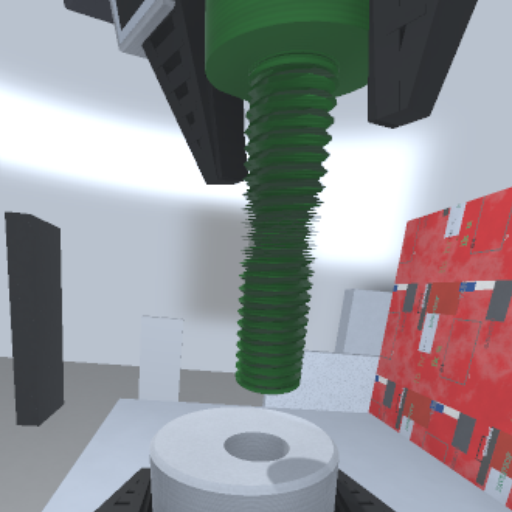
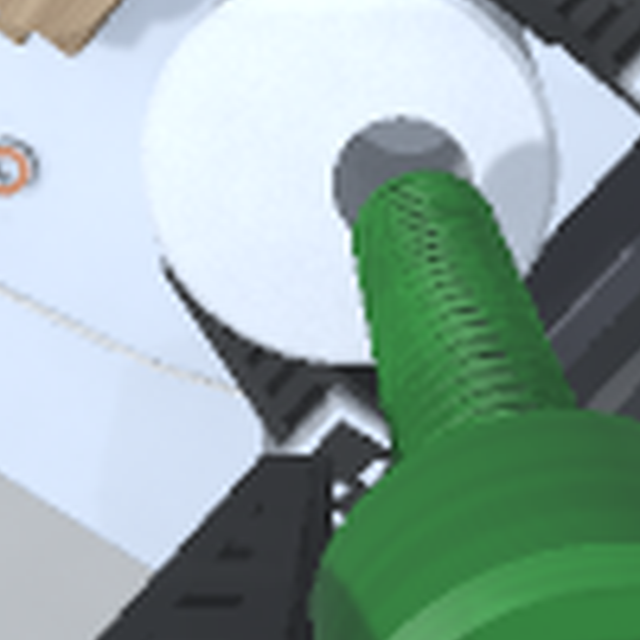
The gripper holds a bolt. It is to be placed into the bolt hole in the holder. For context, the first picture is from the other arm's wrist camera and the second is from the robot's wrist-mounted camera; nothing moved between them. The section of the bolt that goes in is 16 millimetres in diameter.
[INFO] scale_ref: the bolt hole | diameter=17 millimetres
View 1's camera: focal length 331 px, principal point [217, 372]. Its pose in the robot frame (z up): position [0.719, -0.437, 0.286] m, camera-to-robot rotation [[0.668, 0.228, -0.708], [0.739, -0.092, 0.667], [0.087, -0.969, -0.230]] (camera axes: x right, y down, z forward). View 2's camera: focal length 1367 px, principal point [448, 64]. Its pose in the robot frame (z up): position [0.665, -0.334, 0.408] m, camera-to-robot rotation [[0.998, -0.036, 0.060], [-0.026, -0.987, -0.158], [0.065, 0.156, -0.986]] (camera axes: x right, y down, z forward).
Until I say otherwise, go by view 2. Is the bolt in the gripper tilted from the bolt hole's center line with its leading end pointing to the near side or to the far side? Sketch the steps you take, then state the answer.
If it were straight, the bolt would be seen about 20° from end-on
It's seen about 26° from end-on
Its back end leans 26 - 20 = 6° to the far side, so its leading end points to the near side
So: Near side

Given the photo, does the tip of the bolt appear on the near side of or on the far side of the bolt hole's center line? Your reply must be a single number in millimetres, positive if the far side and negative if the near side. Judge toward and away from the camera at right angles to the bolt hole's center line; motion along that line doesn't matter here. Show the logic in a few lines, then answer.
View 2: leading end at [424, 234], bolt hole at [402, 184]
View 1: leading end at [267, 381], bolt hole at [256, 445]
Let g be the gap along the axis, d the offset away from view 2's camera, and s the offset to the right in view 2
s ≈ 2.7 mm
In view 2 it looks 5.2 mm out along the axis: 0.31 g + 0.95 d - 0.02 s = 5.2
In view 1 it looks 15.3 mm out along the axis: 0.9 g - 0.32 d - 0.31 s = 15.3
Solving: g = 17.8 mm, d = -0.3 mm
So: -0.3

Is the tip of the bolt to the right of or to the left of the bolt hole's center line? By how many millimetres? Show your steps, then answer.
Leading end at [424, 234], bolt hole at [402, 184]
Gap along the axis ≈ 17.8 mm
Pushed straight in, it lands at [424, 182]
Its miss has a component of 22.2 px right
Scale that way ≈ 8.35 px/mm
Offset = 22.2 / 8.35 = 2.7 mm
So: Right, 2.7 mm

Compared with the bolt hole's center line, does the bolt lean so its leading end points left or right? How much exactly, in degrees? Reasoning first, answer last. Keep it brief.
Leading end at [424, 234]
50 mm back along its center line: [513, 528]
If it were straight, that would be at [422, 477]
The difference has a component of 93.1 px right
At about 13.86 px/mm, that's 93.1 / 13.86 = 6.7 mm
Its back end leans asin(6.7 / 50) = 8° that way, so its leading end points left
So: Left, 8°
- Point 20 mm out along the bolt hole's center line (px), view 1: [258, 370]
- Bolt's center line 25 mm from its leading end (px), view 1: [276, 273]
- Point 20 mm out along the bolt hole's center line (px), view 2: [399, 243]
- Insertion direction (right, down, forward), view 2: [-0.01, -0.23, 0.97]
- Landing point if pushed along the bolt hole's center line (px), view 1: [264, 448]
